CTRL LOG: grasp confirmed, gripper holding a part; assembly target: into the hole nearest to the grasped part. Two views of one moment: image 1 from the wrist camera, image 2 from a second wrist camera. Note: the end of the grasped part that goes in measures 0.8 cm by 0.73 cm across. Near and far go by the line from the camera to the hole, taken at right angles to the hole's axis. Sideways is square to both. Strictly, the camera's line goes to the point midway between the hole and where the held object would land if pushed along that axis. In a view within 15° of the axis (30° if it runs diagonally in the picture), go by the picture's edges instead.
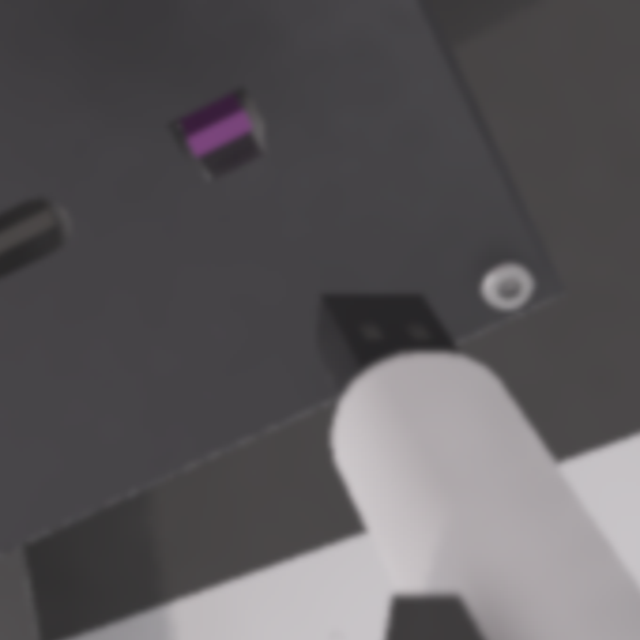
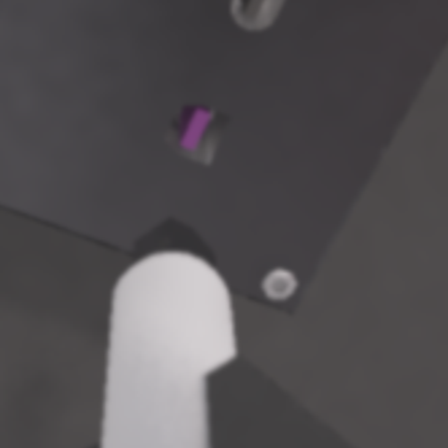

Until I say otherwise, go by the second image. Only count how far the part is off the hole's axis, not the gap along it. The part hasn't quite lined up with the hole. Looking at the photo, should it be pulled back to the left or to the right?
It should be pulled back to the right.

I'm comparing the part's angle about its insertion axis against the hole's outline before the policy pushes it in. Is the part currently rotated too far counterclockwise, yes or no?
No.

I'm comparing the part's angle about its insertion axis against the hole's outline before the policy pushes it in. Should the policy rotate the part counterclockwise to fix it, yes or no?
Yes.

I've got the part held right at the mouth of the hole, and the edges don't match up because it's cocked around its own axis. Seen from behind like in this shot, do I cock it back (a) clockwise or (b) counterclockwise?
b

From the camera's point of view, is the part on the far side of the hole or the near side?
The far side

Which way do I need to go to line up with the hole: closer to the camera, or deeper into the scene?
Closer to the camera.

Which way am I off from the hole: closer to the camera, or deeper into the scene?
Deeper into the scene.
